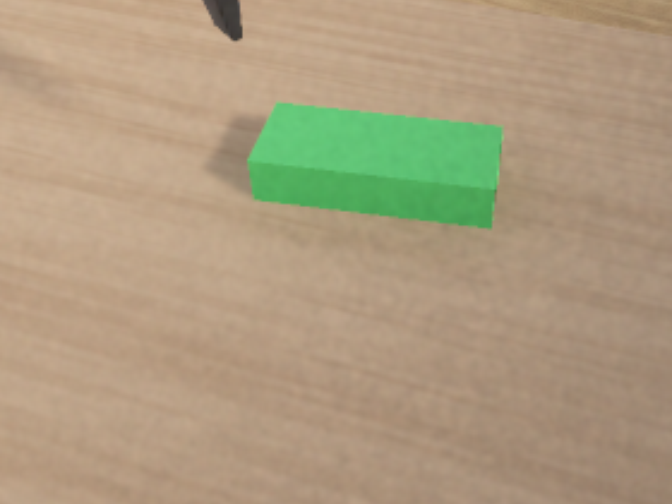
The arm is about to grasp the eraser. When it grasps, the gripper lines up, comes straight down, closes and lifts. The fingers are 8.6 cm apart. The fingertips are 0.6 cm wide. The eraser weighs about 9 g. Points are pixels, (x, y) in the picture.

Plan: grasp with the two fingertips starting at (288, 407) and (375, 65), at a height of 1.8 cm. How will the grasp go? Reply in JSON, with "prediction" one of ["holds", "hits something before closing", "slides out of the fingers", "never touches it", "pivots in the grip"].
{"prediction": "never touches it"}
